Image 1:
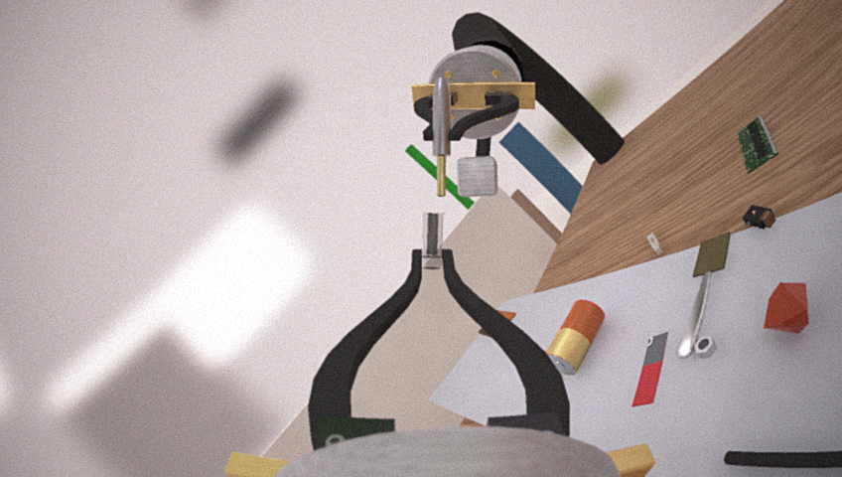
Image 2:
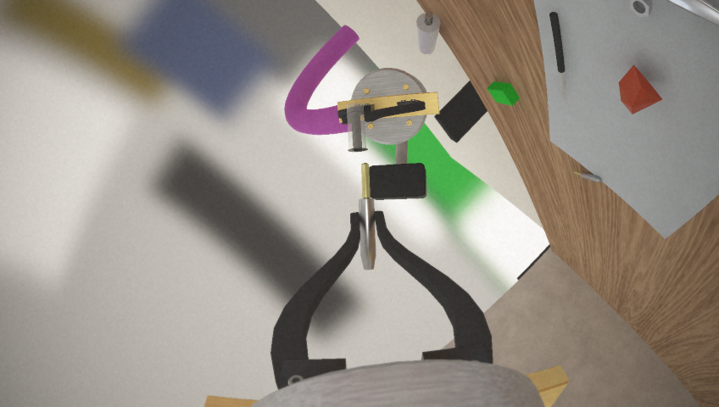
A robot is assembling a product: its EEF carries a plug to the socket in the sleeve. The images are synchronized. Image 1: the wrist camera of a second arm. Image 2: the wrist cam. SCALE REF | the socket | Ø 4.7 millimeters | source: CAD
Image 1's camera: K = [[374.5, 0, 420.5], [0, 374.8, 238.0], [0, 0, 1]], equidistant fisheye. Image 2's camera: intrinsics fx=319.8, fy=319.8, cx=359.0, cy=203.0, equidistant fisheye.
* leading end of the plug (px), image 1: [441, 196]
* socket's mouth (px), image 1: [433, 213]
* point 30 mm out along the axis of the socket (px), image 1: [435, 144]
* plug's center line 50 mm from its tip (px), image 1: [441, 85]
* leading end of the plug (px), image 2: [364, 163]
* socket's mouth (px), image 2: [357, 149]
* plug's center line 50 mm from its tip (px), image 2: [368, 262]
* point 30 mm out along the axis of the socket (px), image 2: [361, 209]
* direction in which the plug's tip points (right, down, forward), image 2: [-0.04, -1.00, 0.03]
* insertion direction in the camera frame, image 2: [-0.06, -1.00, 0.03]
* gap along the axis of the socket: 7.2 mm
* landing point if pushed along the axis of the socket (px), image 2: [364, 149]
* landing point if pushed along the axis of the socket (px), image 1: [440, 213]
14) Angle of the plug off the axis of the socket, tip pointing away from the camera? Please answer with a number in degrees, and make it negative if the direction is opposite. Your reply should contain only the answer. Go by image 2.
0
